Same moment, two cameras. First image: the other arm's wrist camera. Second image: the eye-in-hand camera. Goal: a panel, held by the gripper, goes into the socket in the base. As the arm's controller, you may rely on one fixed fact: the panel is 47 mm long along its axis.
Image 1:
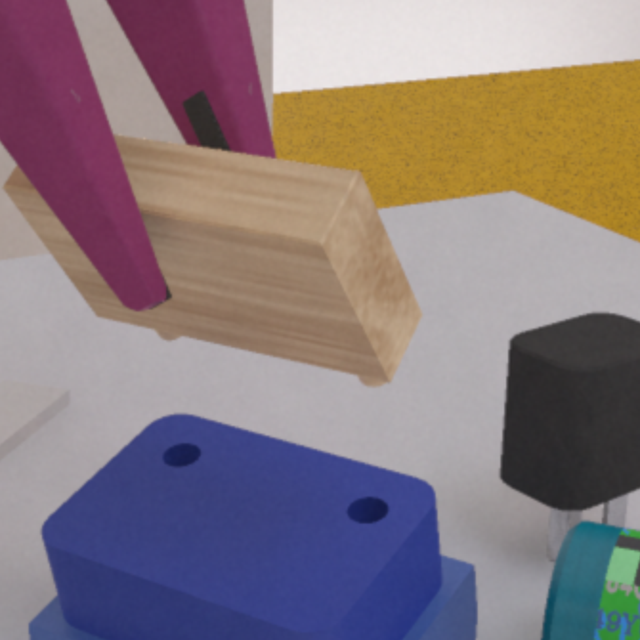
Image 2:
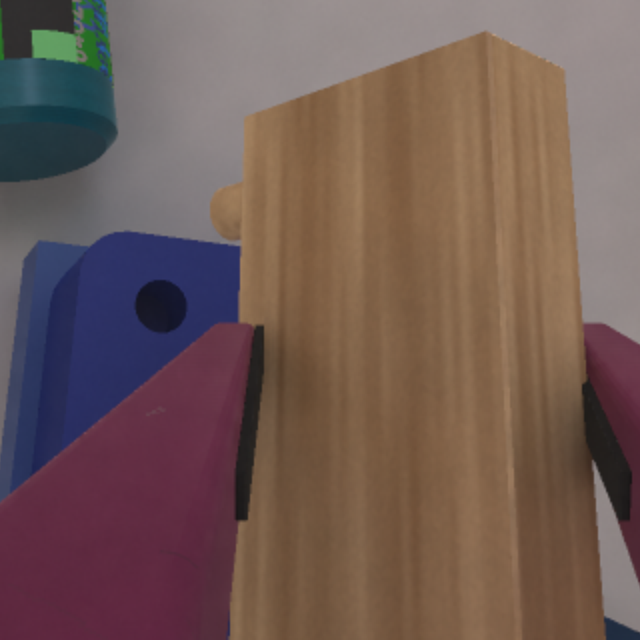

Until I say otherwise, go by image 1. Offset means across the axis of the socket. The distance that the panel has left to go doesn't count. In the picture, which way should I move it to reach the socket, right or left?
left
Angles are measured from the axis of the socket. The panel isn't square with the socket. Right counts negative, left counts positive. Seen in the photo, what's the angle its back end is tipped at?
14°
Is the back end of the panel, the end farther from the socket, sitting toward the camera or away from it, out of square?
Toward the camera
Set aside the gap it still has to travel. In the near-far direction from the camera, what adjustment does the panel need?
Move it farther from the camera.
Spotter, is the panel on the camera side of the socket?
Yes
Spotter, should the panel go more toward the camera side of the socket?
No
